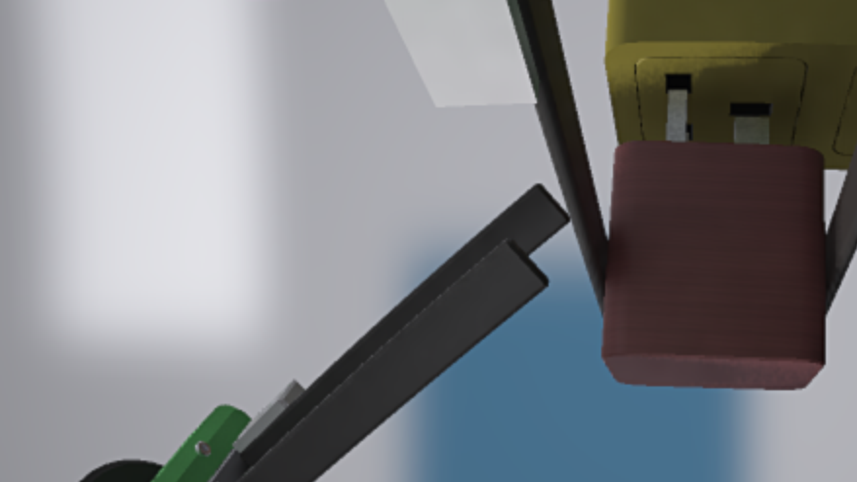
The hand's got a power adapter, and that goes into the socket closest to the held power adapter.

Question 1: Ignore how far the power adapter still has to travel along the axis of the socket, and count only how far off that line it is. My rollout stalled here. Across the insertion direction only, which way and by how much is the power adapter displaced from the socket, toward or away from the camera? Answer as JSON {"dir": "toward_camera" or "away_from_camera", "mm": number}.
{"dir": "toward_camera", "mm": 1.9}

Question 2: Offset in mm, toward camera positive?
1.9 mm

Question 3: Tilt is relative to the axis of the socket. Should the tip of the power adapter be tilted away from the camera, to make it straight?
Yes

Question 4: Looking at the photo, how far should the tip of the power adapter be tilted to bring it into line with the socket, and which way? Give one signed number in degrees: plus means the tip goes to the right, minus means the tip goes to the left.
-2°

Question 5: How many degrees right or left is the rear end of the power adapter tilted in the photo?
2° left.
